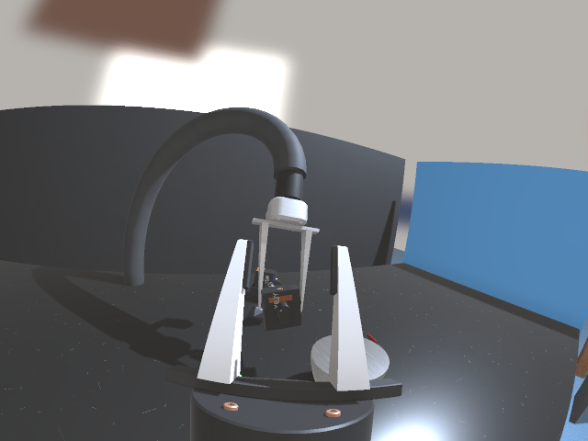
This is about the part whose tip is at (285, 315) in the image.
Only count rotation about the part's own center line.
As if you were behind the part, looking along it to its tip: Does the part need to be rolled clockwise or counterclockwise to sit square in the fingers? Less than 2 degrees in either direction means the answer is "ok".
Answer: counterclockwise
